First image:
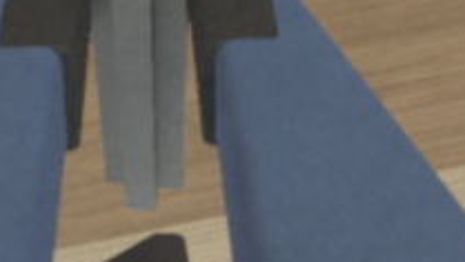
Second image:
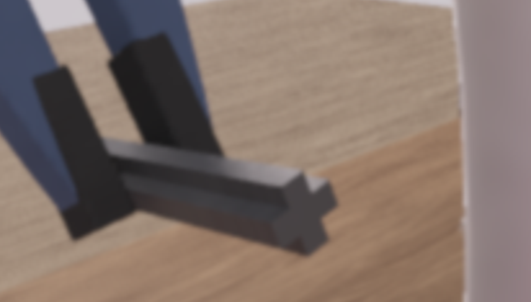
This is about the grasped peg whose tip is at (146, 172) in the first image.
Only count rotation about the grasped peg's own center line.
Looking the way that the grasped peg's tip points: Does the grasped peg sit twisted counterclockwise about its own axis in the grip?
No
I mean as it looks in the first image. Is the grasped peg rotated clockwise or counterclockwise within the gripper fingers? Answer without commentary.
Clockwise
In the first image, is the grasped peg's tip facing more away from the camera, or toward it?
Away
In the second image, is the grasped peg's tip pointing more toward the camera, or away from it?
Toward
